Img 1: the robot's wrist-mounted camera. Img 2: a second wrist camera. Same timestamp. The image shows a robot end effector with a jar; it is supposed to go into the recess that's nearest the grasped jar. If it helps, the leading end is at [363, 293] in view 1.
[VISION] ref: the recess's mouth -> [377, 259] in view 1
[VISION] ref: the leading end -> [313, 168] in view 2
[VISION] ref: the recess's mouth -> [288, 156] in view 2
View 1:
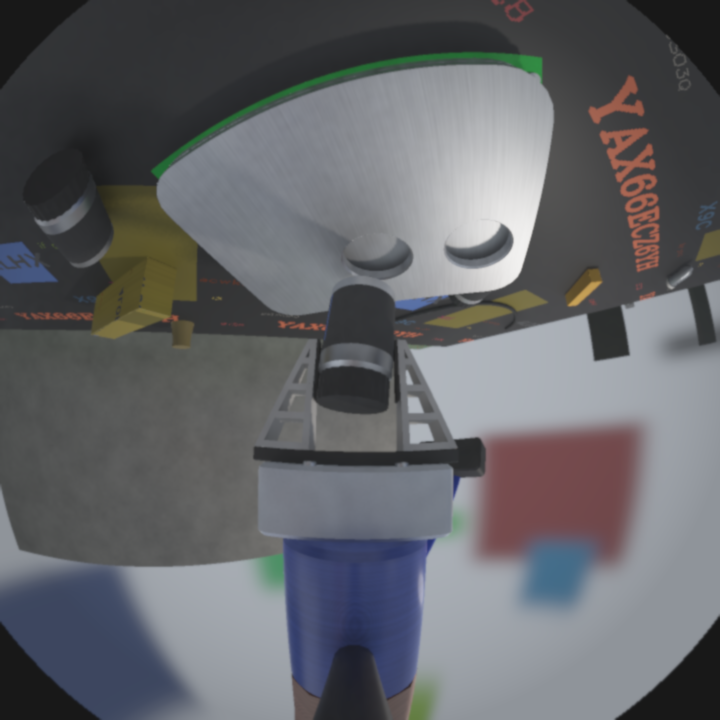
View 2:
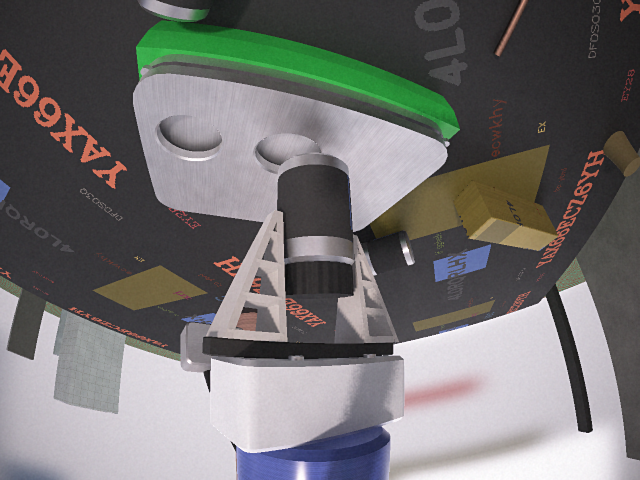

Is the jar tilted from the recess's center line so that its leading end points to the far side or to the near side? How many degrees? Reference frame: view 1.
4° to the far side

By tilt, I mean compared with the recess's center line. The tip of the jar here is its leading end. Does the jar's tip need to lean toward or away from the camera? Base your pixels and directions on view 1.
It needs to lean toward the camera.

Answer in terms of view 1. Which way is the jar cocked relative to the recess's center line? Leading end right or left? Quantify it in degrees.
5° right

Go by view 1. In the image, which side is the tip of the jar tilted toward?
Right

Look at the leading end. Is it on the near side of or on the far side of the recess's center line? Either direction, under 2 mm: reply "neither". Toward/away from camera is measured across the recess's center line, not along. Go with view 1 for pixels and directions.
Far side

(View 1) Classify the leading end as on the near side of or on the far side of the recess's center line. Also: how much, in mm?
12.9 mm to the far side
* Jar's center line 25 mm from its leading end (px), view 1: [359, 336]
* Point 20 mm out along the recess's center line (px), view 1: [378, 292]
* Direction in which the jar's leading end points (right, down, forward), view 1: [0.10, -0.91, 0.41]
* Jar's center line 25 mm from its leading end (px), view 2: [314, 219]
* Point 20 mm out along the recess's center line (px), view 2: [285, 190]
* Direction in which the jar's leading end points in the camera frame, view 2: [-0.02, -0.97, 0.25]
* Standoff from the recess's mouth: 12.3 mm
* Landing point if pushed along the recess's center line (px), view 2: [313, 148]
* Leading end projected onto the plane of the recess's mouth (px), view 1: [363, 275]
